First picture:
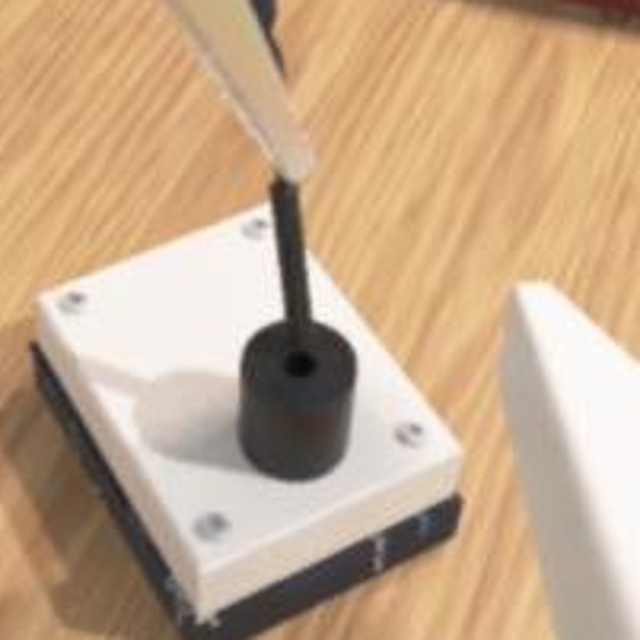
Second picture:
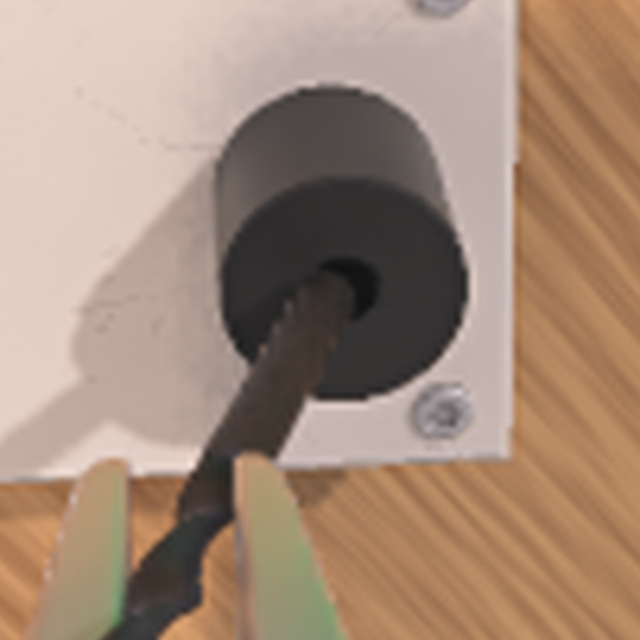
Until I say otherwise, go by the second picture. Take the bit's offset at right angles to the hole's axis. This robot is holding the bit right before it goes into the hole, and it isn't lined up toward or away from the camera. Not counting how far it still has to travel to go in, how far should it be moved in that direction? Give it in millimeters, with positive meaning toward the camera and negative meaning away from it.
-1.2 mm
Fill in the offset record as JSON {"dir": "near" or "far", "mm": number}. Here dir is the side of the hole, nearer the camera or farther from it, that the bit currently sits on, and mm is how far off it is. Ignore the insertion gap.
{"dir": "near", "mm": 1.2}
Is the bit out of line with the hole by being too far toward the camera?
Yes
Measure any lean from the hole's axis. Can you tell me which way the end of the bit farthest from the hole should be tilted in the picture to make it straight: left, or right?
Right
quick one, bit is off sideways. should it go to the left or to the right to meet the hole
to the right
